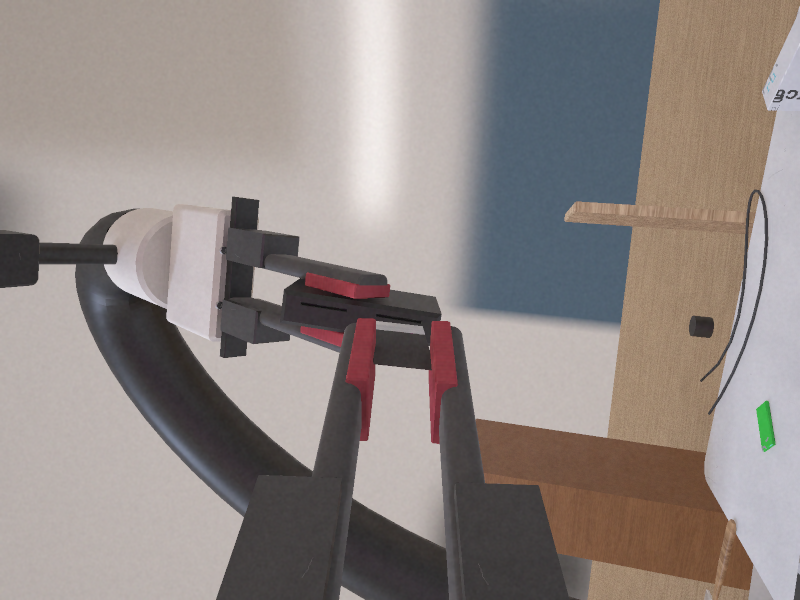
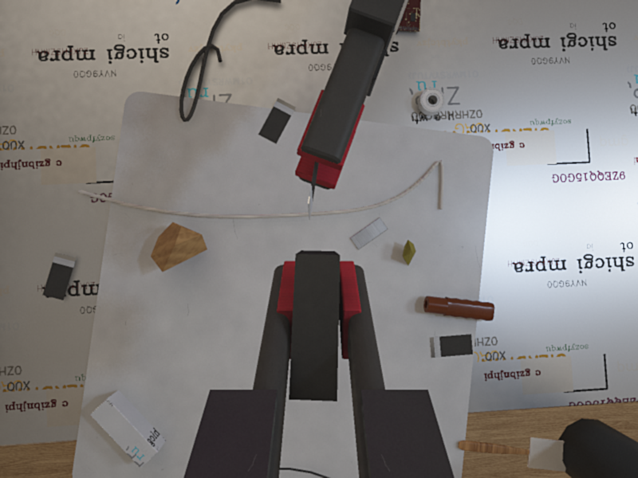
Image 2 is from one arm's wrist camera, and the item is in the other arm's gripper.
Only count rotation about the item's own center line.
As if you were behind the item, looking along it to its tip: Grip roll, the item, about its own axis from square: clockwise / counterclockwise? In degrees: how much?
clockwise, 6°
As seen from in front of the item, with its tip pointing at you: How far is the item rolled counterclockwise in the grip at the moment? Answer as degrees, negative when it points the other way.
6
